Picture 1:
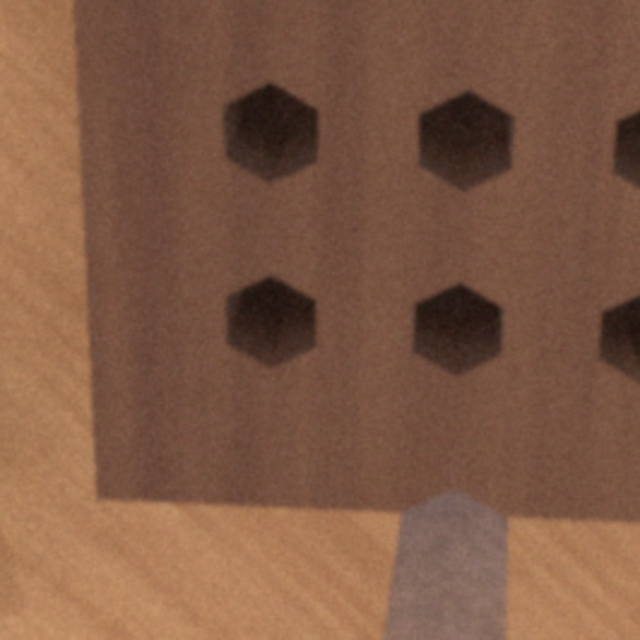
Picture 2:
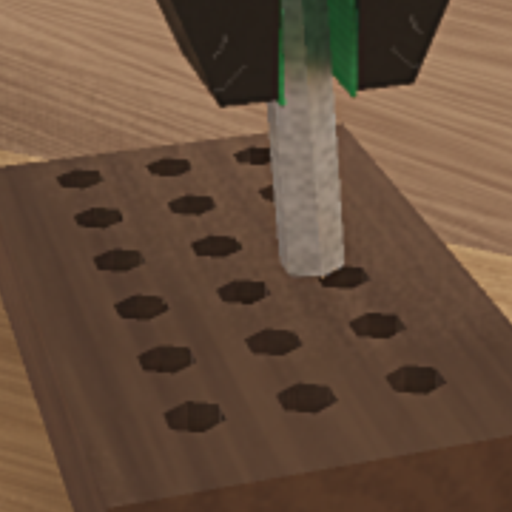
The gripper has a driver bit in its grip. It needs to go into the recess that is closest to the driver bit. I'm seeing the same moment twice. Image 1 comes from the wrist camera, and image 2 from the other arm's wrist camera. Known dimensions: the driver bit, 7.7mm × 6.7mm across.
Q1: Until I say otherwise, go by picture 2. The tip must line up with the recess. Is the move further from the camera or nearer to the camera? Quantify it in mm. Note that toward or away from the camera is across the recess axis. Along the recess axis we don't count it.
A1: further, 3.8 mm
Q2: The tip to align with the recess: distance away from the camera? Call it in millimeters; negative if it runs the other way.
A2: 3.8
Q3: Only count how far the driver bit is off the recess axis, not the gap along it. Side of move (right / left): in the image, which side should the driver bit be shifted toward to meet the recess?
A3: Left
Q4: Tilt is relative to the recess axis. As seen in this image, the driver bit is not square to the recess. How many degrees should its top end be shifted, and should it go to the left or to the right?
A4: 3 degrees, to the right
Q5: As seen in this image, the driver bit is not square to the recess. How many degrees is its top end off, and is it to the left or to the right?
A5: 3 degrees, to the left
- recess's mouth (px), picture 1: (458, 330)
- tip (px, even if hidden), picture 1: (453, 538)
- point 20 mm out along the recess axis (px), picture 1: (455, 485)
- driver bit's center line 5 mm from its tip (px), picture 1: (449, 588)
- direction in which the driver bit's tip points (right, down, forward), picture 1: [0.06, -0.28, 0.96]
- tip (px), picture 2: (312, 266)
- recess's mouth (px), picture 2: (306, 397)
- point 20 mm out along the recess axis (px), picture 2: (302, 250)
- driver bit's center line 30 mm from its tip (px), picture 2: (293, 14)
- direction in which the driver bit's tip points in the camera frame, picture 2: [0.05, 0.86, 0.50]
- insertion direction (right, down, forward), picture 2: [0.01, 0.86, 0.51]
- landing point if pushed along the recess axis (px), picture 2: (316, 413)
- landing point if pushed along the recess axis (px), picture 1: (456, 376)
